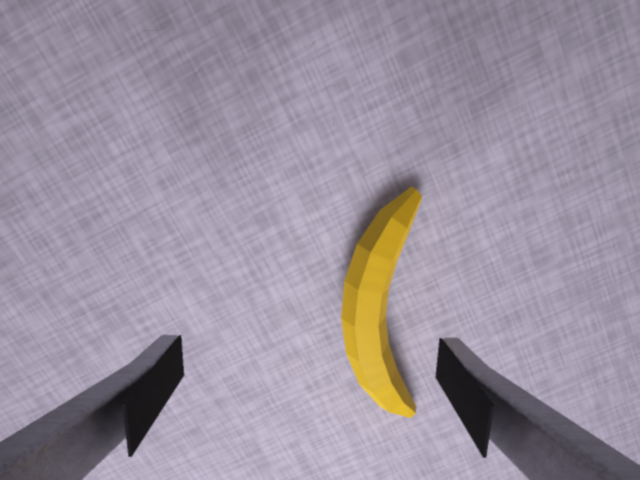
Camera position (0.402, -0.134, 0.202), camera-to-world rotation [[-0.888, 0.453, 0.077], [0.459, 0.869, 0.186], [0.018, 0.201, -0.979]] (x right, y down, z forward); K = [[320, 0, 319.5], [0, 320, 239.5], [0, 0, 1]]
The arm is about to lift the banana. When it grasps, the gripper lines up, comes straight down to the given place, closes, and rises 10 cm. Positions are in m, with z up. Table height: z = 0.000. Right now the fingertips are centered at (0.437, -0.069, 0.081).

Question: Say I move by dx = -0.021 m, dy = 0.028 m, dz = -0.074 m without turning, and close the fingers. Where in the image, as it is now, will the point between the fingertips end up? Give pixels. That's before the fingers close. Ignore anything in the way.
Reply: (360, 313)

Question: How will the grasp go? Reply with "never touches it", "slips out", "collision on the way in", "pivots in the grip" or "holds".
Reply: holds
